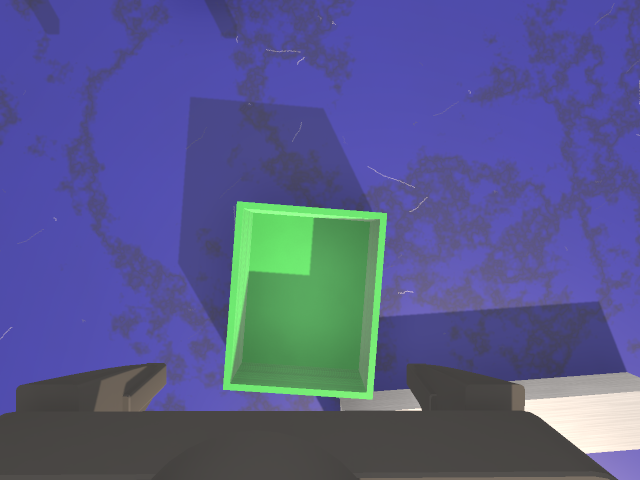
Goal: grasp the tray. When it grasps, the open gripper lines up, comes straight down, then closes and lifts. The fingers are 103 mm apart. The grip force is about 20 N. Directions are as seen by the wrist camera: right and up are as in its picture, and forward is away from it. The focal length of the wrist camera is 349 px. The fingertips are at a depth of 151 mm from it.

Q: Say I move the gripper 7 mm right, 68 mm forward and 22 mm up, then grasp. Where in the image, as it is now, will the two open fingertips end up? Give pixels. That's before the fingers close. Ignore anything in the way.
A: (225, 297) and (390, 298)

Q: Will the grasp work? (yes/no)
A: yes
